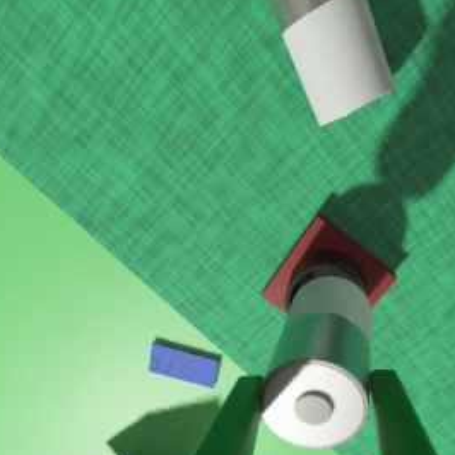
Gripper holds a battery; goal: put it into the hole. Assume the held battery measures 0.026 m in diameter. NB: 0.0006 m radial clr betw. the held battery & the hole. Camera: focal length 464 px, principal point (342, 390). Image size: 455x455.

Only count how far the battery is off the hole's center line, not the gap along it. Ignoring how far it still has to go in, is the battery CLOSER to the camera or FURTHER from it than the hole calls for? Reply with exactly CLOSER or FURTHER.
CLOSER
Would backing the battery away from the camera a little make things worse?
No
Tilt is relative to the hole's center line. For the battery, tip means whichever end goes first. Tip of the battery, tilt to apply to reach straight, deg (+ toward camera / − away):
-2°
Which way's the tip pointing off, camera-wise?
Toward the camera.
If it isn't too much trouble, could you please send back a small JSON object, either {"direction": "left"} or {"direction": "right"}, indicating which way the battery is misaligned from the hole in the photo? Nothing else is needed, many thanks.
{"direction": "right"}
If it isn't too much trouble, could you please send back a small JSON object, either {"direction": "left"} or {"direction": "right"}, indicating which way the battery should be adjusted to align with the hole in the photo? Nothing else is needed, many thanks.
{"direction": "left"}
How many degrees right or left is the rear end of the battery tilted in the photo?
3° left.
